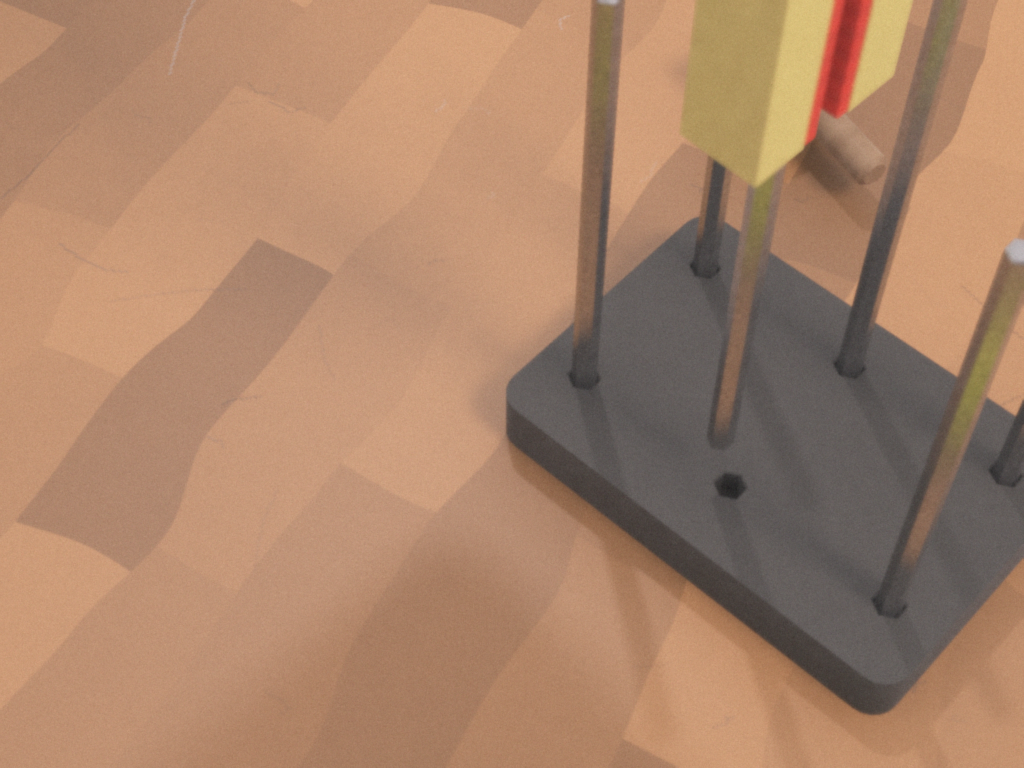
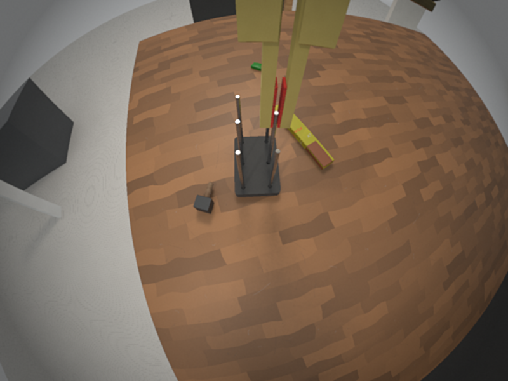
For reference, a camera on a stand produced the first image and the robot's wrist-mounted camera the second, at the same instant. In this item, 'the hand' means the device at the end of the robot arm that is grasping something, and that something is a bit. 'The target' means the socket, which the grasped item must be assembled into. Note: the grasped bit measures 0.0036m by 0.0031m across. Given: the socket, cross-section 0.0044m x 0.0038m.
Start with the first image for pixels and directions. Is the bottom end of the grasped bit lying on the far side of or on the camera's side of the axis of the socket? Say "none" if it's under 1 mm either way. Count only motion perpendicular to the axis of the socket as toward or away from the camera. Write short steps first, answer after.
The first image: leading end at (720, 440), socket at (730, 485)
The second image: leading end at (268, 161), socket at (268, 162)
Let g be the gap along the axis, d the offset away from the first image's camera, and s the offset to the right in the first image
s ≈ -2.4 mm
In the first image it looks 5.4 mm out along the axis: 0.53 g + 0.85 d + 0.01 s = 5.4
In the second image it looks 1.1 mm out along the axis: 0.44 g - 0.59 d + 0.67 s = 1.1
Solving: g = 8.0 mm, d = 1.4 mm
Final answer: far side
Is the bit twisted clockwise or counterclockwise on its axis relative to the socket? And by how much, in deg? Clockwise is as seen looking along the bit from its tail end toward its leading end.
clockwise, 3°
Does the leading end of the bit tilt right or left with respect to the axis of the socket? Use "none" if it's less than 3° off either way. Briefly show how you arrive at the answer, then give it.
Leading end at (720, 440)
50 mm back along its center line: (764, 186)
If it were straight, that would be at (766, 187)
The difference has a component of 2.0 px left
At about 9.38 px/mm, that's 2.0 / 9.38 = 0.2 mm
Its tail end leans asin(0.2 / 50) = 0° that way
Final answer: none
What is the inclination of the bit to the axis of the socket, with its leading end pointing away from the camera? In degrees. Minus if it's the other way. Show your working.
Leading end at (720, 440)
50 mm back along its center line: (764, 186)
If it were straight, that would be at (766, 187)
The difference has a component of 0.9 px away from the camera
At about 7.01 px/mm, that's 0.9 / 7.01 = 0.1 mm
Its tail end leans asin(0.1 / 50) = 0° that way
Final answer: 0
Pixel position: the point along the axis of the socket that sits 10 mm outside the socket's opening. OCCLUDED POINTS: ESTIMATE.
(738, 444)
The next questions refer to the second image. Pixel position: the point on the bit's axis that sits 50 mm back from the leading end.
(273, 133)
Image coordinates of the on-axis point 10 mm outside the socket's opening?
(268, 158)
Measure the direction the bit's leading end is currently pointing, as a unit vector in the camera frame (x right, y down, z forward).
[0.00, 0.31, 0.95]
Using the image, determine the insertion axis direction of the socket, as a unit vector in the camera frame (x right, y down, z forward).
[0.00, 0.31, 0.95]
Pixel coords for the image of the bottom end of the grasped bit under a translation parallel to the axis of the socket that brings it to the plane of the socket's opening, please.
(268, 165)
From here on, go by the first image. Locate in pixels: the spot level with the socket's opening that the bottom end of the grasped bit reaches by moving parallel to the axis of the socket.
(714, 473)
